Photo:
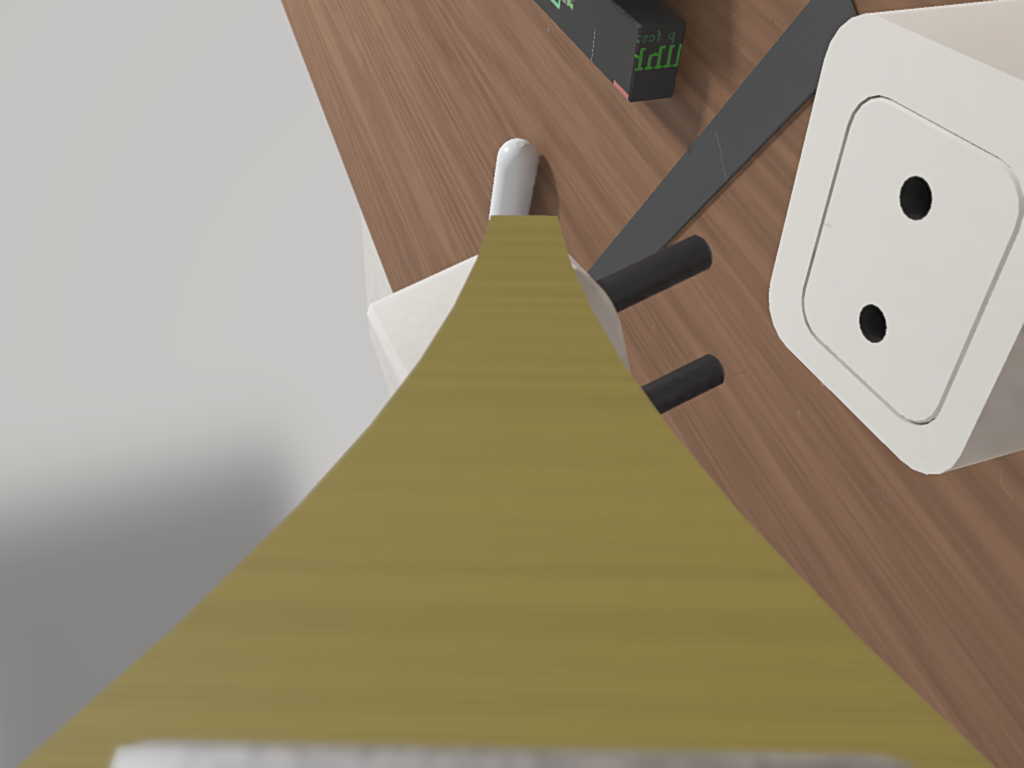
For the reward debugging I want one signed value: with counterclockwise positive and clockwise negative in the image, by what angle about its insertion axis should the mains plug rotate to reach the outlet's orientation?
-2°
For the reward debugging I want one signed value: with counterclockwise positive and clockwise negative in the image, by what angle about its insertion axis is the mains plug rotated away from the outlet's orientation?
2°
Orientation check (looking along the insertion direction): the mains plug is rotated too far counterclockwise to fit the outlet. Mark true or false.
True
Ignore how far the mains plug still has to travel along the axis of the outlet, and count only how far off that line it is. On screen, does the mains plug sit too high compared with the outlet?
No
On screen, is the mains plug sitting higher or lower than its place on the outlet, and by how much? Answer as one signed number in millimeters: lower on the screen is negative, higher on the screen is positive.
-1.4 mm
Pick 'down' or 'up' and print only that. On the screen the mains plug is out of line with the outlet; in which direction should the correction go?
up
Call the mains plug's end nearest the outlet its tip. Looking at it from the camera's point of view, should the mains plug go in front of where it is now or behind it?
front
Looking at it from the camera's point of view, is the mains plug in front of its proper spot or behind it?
behind
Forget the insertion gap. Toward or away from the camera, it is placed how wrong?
Too far away from the camera
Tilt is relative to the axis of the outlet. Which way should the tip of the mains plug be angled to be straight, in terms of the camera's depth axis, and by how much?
Away from the camera, 7°
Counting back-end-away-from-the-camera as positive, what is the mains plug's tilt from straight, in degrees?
7 degrees
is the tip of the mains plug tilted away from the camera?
no
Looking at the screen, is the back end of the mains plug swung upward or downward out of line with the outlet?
downward
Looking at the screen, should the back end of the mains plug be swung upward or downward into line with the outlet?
upward
